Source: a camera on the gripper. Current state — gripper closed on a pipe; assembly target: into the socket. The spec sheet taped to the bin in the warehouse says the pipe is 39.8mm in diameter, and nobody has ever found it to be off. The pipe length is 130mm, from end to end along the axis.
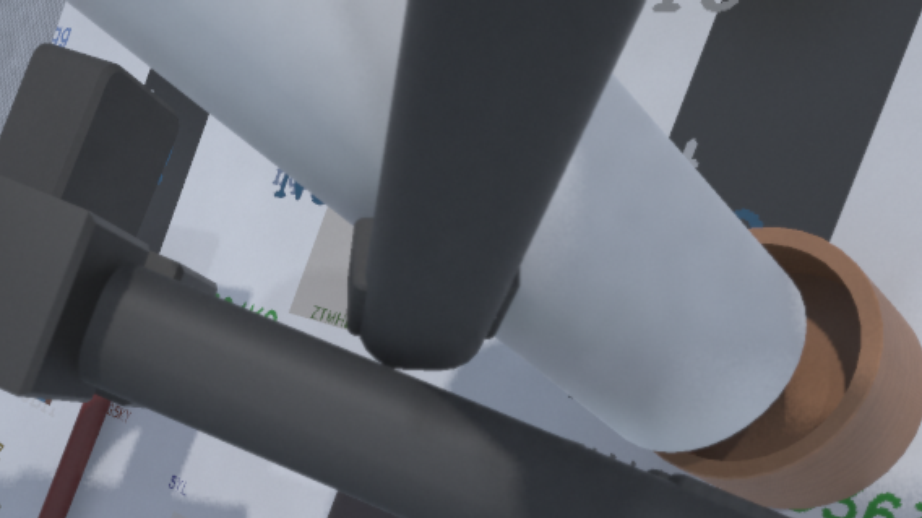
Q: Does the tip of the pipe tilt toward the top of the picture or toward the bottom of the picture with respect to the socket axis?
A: down
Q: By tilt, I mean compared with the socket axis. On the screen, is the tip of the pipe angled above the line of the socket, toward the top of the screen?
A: No
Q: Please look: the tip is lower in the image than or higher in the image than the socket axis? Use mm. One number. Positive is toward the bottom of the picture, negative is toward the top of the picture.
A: 0.6
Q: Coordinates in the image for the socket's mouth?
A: (739, 351)
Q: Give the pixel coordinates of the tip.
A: (694, 351)
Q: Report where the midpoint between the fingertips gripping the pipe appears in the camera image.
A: (420, 135)
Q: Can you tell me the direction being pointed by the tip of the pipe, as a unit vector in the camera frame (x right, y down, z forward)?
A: [0.70, 0.39, 0.60]
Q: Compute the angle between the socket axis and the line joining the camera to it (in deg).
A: 27°
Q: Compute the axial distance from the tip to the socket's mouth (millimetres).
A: 6.6 mm
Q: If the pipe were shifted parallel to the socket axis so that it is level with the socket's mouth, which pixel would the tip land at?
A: (708, 361)
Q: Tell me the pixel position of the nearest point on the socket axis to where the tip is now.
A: (725, 341)
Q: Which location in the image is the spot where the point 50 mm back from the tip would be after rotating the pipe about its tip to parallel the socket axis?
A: (560, 259)
